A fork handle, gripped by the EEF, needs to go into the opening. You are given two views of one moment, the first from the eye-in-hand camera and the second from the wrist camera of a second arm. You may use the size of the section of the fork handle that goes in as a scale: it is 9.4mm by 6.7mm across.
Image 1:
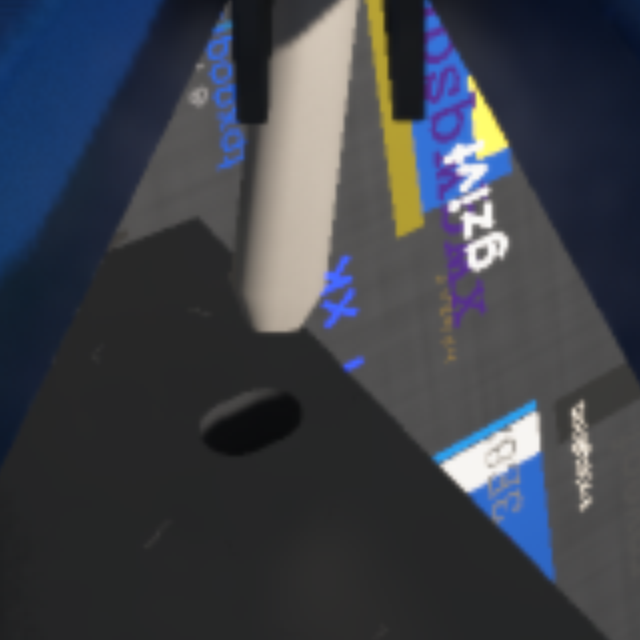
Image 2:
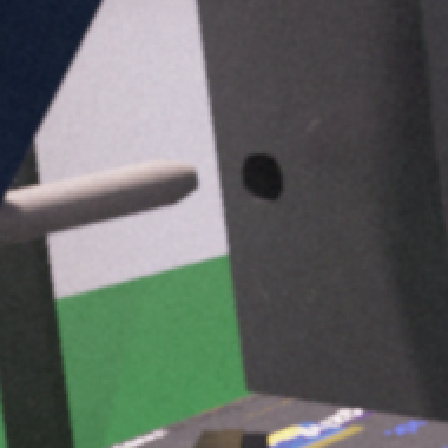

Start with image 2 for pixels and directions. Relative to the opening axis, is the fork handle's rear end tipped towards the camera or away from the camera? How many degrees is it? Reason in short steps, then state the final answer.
Leading end at [191, 176]
20 mm back along its center line: [66, 205]
If it were straight, that would be at [79, 199]
The difference has a component of 17.8 px away from the camera
At about 3.54 px/mm, that's 17.8 / 3.54 = 5.0 mm
Its rear end leans asin(5.0 / 20) = 14° that way, so its leading end points towards the camera
So: 14° away
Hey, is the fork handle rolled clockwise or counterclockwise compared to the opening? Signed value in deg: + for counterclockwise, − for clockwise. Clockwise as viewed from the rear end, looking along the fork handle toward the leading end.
-7
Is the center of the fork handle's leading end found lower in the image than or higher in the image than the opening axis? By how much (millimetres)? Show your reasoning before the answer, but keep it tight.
Leading end at [191, 176], opening at [262, 178]
Gap along the axis ≈ 11.6 mm
Pushed straight in, it lands at [250, 164]
Its miss has a component of 15.6 px up in the image
Scale that way ≈ 6.29 px/mm
Offset = 15.6 / 6.29 = 2.5 mm
So: 2.5 mm higher
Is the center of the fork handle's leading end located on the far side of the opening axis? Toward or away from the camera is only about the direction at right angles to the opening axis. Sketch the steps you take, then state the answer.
Image 2: leading end at [191, 176], opening at [262, 178]
Image 1: leading end at [273, 321], opening at [251, 421]
Let g be the gap along the axis, d the offset away from image 2's camera, and s the offset downward in image 2
s ≈ -2.5 mm
In image 2 it looks 10.6 mm out along the axis: 0.79 g + 0.61 d = 10.6
In image 1 it looks 3.2 mm across the axis (right is positive): 0.86 d - 0.51 s = 3.2
Solving: g = 11.7 mm, d = 2.2 mm
So: yes
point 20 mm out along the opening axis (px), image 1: [231, 243]
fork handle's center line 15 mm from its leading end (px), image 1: [290, 171]
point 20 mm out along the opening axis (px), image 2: [157, 200]
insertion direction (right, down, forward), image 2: [0.72, -0.09, 0.69]
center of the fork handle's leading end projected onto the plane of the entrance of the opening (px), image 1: [284, 424]
